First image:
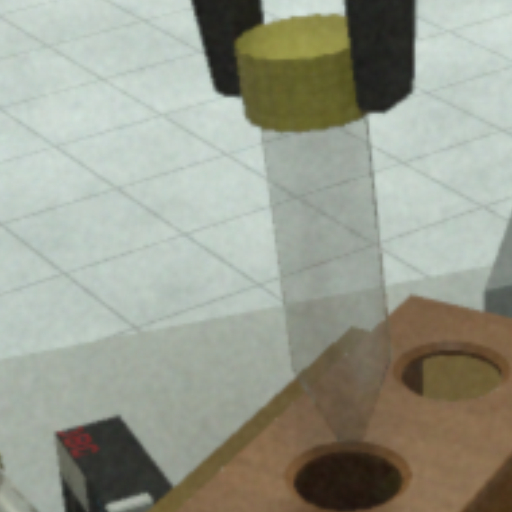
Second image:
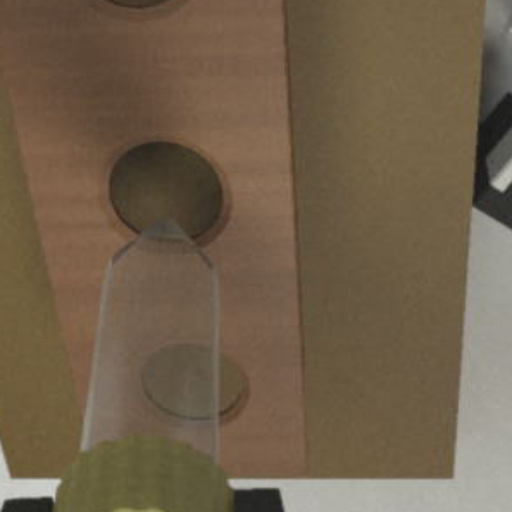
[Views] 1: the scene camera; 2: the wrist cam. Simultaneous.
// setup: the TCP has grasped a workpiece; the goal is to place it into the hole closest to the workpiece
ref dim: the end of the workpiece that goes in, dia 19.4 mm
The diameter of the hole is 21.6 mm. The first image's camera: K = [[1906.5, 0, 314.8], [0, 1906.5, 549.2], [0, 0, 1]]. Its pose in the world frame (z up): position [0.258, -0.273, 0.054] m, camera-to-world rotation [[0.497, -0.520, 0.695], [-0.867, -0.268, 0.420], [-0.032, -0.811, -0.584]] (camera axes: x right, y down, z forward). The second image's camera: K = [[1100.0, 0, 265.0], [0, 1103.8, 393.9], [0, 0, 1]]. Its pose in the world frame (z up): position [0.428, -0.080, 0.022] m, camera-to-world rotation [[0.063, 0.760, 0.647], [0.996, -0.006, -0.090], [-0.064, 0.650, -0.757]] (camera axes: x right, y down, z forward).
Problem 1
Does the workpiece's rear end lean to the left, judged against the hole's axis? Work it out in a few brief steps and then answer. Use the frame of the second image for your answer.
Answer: Tip at [165, 229]
50 mm back along its center line: [152, 411]
If it were straight, that would be at [120, 410]
The difference has a component of 31.1 px to the right
At about 6.79 px/mm, that's 31.1 / 6.79 = 4.6 mm
Its rear end leans asin(4.6 / 50) = 5° that way, so its tip points to the left
Final answer: No
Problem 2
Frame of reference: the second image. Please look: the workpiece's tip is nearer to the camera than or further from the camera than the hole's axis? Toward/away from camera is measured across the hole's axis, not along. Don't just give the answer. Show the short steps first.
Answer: The second image: tip at [165, 229], hole at [164, 197]
The first image: tip at [351, 440], hole at [348, 475]
Let g be the gap along the axis, d the offset away from the second image's camera, and s the offset to the right in the second image
s ≈ 1.5 mm
In the second image it looks 5.4 mm out along the axis: 0.53 g + 0.85 d - 0.01 s = 5.4
In the first image it looks 7.0 mm out along the axis: 0.83 g + 0.36 d + 0.42 s = 7.0
Solving: g = 6.7 mm, d = 2.2 mm
Final answer: Further
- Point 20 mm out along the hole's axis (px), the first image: [345, 388]
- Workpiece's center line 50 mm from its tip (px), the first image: [323, 202]
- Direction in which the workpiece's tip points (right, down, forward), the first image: [0.11, 0.84, 0.54]
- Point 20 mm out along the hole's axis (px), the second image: [149, 257]
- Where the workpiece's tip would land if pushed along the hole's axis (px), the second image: [170, 210]
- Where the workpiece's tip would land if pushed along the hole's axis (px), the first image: [351, 468]
